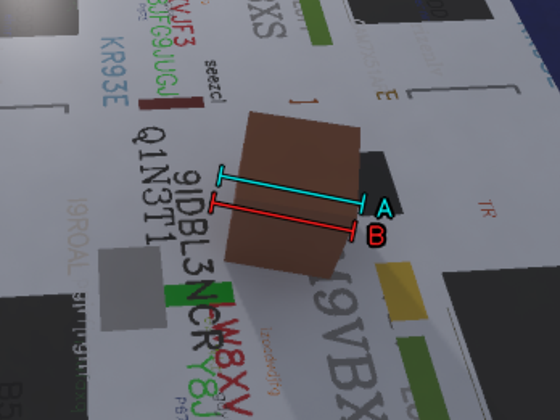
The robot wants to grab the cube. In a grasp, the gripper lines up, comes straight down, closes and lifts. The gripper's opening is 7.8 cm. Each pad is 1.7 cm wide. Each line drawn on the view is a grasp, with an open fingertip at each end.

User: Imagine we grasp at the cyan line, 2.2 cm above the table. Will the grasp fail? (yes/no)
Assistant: no
